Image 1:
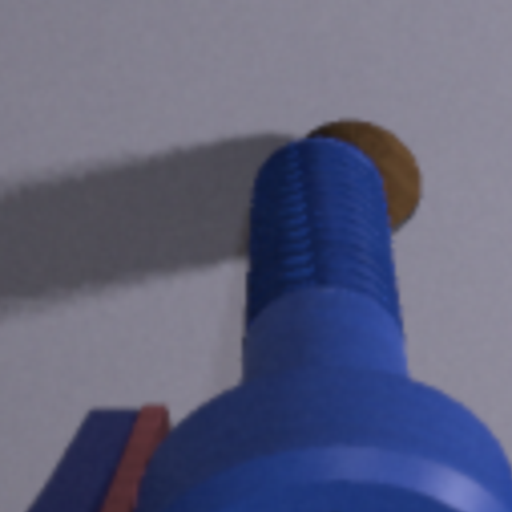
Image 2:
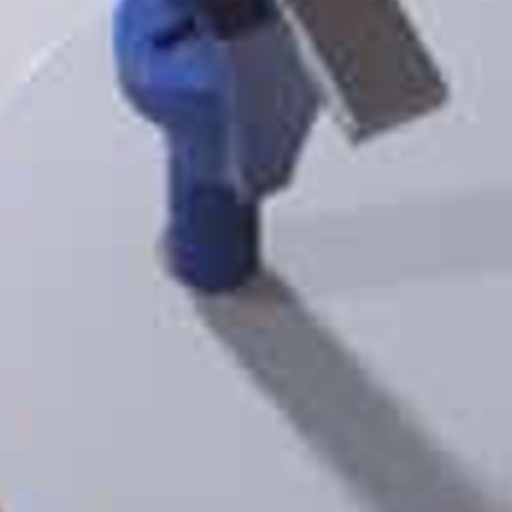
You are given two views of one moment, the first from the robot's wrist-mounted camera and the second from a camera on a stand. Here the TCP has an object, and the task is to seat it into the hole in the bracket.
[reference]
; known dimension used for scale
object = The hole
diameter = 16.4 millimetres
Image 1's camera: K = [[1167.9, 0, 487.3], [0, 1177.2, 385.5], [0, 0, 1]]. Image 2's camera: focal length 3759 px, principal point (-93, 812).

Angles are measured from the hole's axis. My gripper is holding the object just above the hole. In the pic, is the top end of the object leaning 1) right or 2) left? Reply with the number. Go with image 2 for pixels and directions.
2
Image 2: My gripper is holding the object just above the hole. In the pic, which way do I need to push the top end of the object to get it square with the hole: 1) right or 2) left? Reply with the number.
1
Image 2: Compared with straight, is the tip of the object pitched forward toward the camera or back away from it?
The tip is pitched forward toward the camera.
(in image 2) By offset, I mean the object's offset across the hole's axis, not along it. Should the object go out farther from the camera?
Yes
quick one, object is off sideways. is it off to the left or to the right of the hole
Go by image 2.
to the right
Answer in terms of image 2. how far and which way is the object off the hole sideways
2 mm right
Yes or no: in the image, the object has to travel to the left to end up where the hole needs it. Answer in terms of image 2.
Yes
